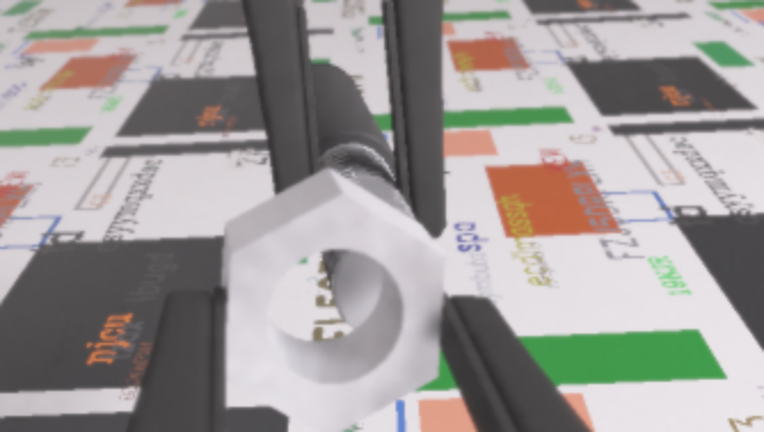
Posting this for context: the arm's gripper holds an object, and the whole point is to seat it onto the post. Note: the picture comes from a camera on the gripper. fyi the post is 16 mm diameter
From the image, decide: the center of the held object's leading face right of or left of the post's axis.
left
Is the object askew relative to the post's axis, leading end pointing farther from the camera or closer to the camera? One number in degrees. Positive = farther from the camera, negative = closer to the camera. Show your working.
If it were straight, the object would be seen about 22° from end-on
It's seen about 20° from end-on
Its rear end leans 22 - 20 = 2° closer to the camera, so its leading end points farther from the camera
So: +2
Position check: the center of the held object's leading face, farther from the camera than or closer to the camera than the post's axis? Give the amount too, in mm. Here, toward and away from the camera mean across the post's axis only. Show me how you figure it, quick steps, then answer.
Leading end at [321, 279], post at [387, 286]
Gap along the axis ≈ 9.9 mm
Pushed straight on, it lands at [315, 253]
Its miss has a component of 54.5 px closer to the camera
Scale that way ≈ 6.9 px/mm
Offset = 54.5 / 6.9 = 7.9 mm
So: 7.9 mm closer
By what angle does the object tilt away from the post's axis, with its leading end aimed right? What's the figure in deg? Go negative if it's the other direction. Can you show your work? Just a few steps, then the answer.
Leading end at [321, 279]
10 mm back along its center line: [331, 306]
If it were straight, that would be at [328, 310]
The difference has a component of 4.8 px right
At about 8.3 px/mm, that's 4.8 / 8.3 = 0.6 mm
Its rear end leans asin(0.6 / 10) = 3° that way, so its leading end points left
So: -3
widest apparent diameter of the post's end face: 104 px
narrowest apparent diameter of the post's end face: 98 px
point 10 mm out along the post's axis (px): [398, 315]
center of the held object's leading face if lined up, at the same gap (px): [397, 315]
